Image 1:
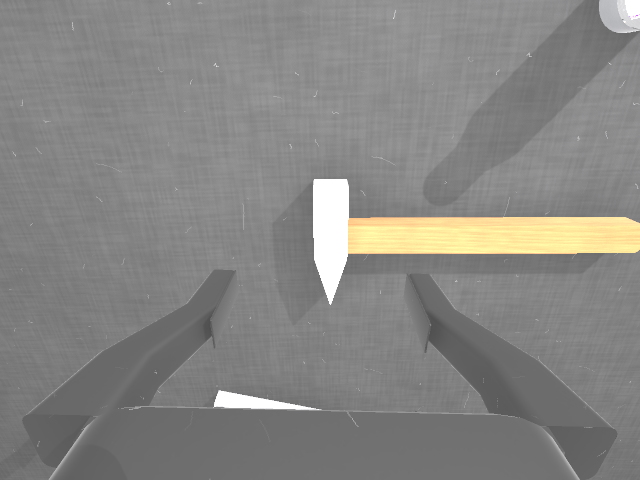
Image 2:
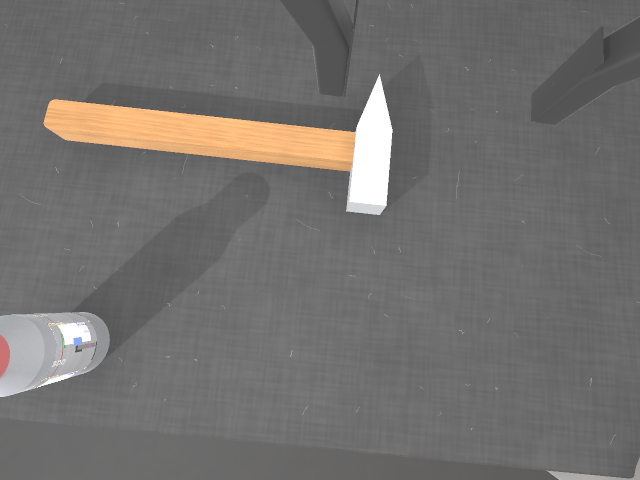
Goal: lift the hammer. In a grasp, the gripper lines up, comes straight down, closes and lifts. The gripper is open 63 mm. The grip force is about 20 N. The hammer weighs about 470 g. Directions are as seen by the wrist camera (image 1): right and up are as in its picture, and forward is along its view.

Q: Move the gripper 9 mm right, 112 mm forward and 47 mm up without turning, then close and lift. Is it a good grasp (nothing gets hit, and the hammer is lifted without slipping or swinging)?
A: No
